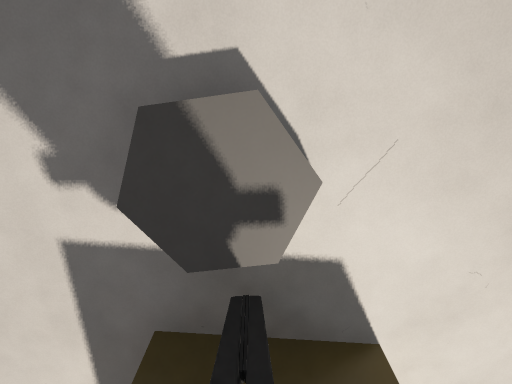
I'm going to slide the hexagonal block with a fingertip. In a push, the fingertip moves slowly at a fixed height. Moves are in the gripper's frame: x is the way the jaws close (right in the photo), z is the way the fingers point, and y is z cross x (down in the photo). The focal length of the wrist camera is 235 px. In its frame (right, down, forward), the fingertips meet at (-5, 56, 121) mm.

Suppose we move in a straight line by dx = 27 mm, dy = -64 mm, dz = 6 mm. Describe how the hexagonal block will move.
It slides, and turns counterclockwise by about 40° (seen from above).

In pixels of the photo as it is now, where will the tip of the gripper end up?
(301, 180)

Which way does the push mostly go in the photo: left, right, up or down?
up
